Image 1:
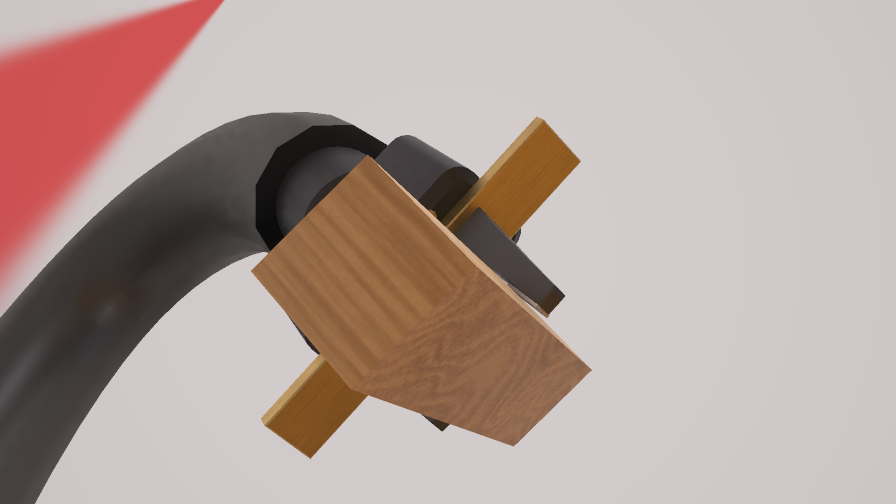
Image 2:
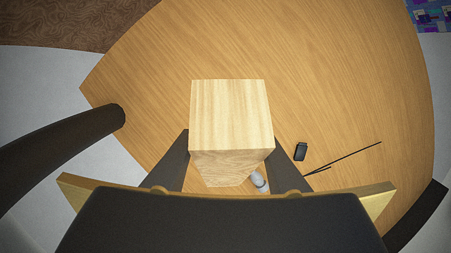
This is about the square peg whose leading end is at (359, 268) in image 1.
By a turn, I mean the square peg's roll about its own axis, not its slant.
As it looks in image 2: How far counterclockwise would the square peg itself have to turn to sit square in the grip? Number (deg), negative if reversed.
-4
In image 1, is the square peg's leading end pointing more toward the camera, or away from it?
Toward
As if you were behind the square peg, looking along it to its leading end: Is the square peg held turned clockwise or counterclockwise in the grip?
Counterclockwise
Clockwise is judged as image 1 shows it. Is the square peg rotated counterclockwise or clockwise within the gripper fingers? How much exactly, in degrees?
Clockwise, 4 degrees
